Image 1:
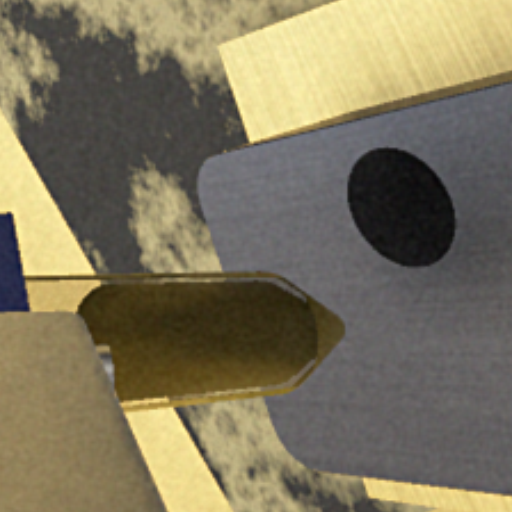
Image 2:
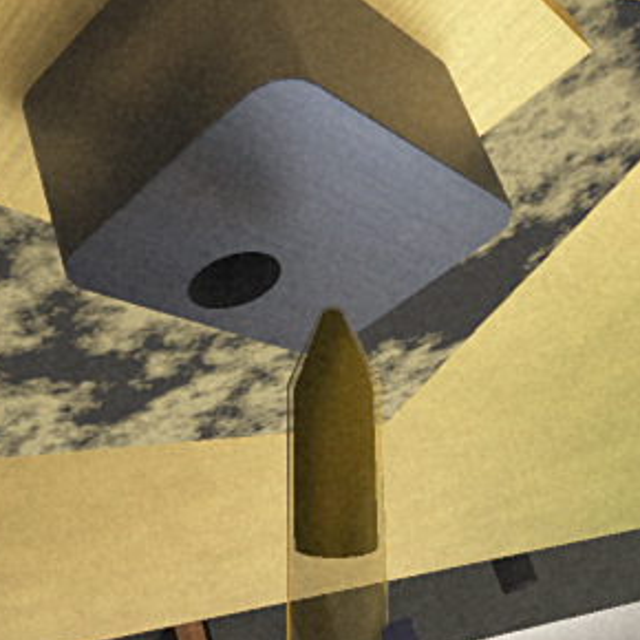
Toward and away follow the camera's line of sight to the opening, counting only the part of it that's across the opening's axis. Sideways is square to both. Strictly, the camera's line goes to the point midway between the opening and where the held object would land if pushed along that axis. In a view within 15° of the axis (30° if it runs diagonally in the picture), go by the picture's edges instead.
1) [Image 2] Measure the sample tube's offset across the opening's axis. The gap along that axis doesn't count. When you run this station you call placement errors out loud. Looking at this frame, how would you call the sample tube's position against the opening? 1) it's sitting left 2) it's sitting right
2
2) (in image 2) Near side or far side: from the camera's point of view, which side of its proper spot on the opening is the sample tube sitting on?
Near side
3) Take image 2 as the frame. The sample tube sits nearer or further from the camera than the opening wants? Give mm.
Nearer, 2.0 mm.
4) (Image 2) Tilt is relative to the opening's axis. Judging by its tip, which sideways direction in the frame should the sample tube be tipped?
Left
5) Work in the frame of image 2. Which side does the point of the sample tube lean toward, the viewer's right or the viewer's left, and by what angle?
The viewer's right, 17°
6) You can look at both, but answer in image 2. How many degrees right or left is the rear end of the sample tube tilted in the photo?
17° left.
